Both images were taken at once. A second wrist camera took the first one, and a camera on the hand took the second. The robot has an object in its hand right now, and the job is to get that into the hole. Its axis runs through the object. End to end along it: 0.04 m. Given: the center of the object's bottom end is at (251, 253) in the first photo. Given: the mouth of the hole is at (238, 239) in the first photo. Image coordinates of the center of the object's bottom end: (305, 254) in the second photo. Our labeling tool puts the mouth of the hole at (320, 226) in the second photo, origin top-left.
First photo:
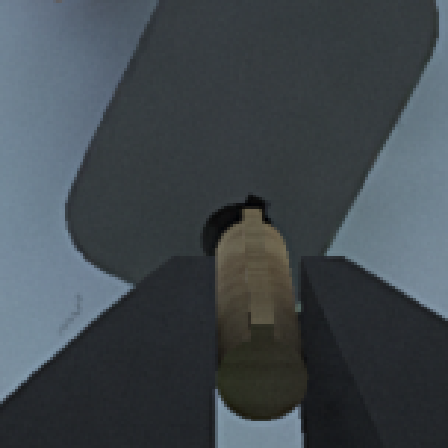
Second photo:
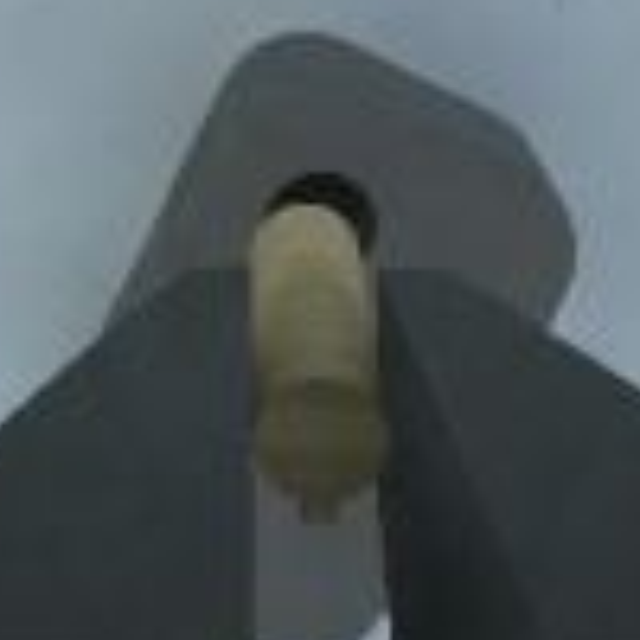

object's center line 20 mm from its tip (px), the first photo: (256, 309)
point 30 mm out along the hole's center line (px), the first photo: (243, 321)
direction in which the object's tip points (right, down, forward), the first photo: [0.00, -0.33, 0.94]
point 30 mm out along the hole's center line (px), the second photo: (334, 345)
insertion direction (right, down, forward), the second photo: [0.00, -0.33, 0.94]
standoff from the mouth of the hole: 7.1 mm
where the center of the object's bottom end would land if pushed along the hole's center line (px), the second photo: (303, 229)
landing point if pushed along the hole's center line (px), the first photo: (250, 237)
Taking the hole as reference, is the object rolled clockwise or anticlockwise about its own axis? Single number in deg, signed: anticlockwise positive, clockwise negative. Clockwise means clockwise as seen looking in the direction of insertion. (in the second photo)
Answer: 26
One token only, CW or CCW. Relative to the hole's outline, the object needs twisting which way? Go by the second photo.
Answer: CW
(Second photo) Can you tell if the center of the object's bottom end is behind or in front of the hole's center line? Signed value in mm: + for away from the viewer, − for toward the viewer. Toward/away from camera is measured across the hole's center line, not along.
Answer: 0.2
